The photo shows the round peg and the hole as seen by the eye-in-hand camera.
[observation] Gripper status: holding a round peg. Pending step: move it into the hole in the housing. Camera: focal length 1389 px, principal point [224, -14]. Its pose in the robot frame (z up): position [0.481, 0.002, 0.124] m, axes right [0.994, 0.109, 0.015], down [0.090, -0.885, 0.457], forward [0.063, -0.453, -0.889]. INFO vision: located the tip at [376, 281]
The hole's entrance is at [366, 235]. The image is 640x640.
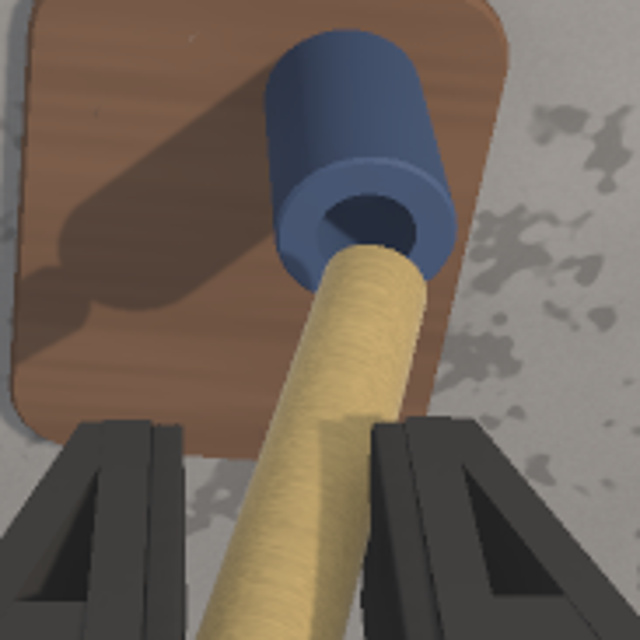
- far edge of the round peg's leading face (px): [381, 316]
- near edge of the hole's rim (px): [359, 195]
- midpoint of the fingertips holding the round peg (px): [275, 513]
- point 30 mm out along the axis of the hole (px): [412, 506]
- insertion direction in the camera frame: [-0.02, -0.46, 0.89]
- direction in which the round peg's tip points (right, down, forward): [0.28, -0.44, 0.85]
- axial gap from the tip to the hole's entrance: 7.1 mm
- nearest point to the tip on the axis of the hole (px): [375, 288]
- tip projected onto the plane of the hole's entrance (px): [367, 229]
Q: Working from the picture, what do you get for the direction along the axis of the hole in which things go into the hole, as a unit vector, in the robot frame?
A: [0.00, 0.00, -1.00]
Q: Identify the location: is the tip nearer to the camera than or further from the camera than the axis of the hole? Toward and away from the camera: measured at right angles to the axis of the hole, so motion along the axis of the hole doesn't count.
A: nearer
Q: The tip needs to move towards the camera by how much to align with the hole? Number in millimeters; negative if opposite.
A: -0.6
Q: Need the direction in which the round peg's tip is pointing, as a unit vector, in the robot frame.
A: [0.29, 0.04, -0.96]
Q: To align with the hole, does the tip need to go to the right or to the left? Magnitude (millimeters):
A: 0.2 mm left
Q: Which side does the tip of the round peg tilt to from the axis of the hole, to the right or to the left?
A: right
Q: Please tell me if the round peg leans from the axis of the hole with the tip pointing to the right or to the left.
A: right
